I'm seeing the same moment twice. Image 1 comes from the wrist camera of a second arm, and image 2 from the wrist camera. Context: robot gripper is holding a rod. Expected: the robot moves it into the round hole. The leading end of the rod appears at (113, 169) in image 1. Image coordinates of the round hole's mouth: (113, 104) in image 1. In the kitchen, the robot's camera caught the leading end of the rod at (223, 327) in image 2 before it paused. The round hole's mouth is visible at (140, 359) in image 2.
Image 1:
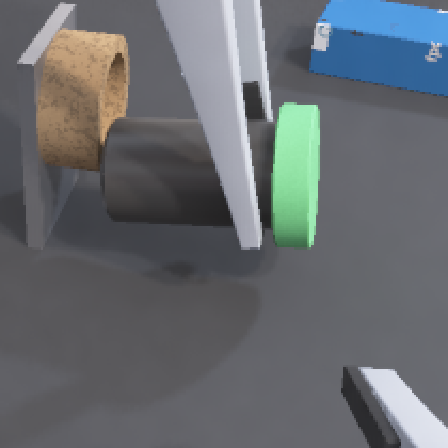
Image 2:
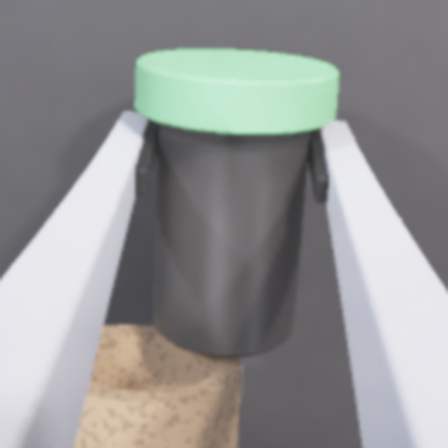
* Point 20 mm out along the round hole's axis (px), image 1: (179, 112)
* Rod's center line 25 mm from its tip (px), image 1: (198, 172)
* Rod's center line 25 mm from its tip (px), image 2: (229, 219)
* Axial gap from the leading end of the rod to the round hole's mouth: 3.9 mm
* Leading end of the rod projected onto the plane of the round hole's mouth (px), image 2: (222, 343)
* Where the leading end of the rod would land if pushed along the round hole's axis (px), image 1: (100, 168)
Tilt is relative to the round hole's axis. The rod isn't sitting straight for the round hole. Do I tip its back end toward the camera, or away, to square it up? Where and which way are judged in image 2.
Away
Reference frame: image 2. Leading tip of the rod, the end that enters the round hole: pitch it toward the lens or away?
Toward the lens
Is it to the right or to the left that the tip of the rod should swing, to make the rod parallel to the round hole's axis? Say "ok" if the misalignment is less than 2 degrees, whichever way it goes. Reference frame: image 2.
ok
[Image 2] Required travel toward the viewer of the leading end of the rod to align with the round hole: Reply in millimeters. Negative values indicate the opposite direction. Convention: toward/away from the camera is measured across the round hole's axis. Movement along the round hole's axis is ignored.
11.3
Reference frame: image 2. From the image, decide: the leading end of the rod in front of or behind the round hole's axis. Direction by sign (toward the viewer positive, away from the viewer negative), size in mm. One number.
-11.3
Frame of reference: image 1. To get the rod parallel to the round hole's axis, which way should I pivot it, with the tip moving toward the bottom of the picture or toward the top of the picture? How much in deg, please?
6 degrees up
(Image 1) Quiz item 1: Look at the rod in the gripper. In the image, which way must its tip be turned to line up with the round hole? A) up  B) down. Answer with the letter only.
A
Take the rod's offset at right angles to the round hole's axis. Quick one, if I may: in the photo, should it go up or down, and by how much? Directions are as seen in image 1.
Up, 19.0 mm
